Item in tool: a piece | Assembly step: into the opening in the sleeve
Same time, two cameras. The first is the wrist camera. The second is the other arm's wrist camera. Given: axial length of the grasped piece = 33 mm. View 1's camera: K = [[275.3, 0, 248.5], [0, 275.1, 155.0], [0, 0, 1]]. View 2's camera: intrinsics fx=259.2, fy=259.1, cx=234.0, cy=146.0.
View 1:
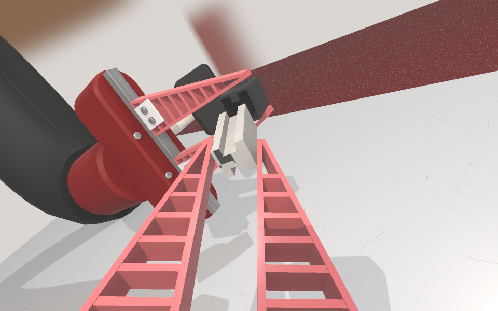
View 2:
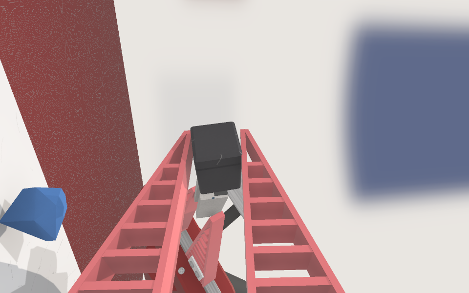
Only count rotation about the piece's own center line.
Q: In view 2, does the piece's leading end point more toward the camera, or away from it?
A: toward
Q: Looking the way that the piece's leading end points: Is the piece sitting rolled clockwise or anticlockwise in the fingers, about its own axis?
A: anticlockwise
